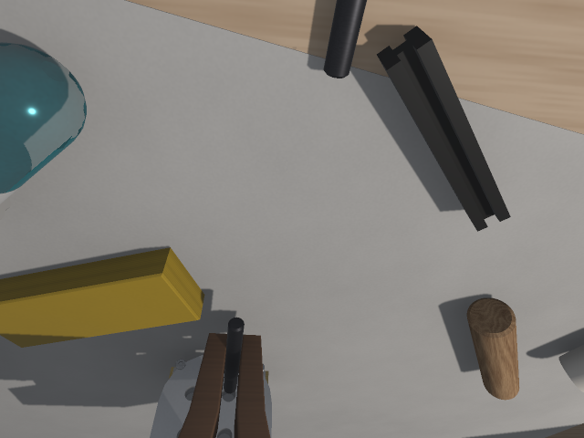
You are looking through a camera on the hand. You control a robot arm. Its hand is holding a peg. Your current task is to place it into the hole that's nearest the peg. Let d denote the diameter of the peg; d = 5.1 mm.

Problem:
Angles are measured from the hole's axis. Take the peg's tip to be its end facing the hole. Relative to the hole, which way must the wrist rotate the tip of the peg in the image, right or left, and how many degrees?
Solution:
Left, 1.6 degrees
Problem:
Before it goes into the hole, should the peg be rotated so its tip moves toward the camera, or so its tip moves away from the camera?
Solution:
It should be rotated so its tip moves away from the camera.
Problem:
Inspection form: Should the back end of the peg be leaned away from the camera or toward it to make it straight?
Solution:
The back end should be leaned 3.6° toward the camera.
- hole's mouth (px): (228, 394)
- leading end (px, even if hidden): (230, 387)
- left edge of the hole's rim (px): (222, 393)
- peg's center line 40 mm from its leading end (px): (235, 331)
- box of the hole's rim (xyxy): [221, 386, 235, 401]
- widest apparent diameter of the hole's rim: 15 px
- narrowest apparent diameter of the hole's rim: 14 px
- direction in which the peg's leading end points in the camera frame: [-0.16, 0.78, 0.61]
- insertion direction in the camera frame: [-0.19, 0.74, 0.65]
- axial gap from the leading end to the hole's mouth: 7 mm
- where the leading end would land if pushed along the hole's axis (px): (228, 394)
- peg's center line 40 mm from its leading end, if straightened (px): (237, 338)
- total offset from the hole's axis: 0 mm
